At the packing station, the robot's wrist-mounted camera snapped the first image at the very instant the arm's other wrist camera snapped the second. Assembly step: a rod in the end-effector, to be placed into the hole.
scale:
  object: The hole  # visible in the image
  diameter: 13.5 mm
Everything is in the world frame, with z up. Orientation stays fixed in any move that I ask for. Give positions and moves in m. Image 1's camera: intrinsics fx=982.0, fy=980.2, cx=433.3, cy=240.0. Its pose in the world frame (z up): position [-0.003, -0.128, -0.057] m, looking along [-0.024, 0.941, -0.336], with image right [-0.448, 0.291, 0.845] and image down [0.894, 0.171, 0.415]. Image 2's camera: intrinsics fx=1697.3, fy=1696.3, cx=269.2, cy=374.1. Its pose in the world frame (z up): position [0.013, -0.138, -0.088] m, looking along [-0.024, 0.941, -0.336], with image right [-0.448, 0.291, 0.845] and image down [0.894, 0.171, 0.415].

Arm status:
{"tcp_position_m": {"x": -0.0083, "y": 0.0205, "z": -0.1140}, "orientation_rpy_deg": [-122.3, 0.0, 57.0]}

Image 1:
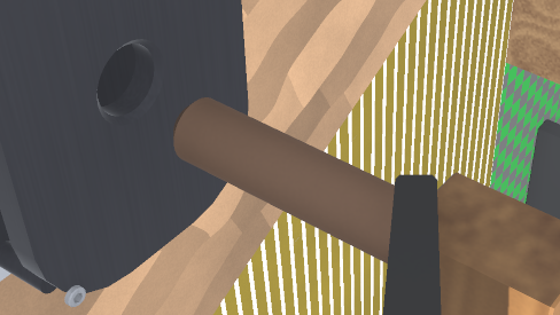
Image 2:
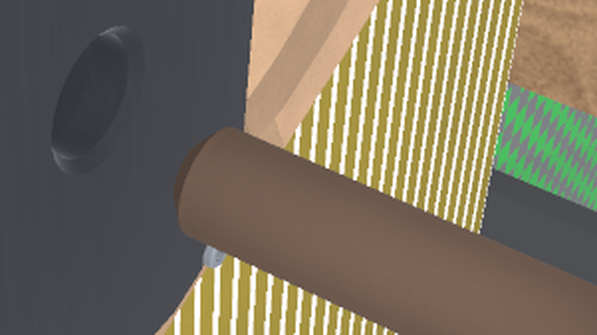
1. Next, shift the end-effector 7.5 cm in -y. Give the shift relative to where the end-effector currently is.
{"x": 0.0000, "y": -0.0750, "z": 0.0000}
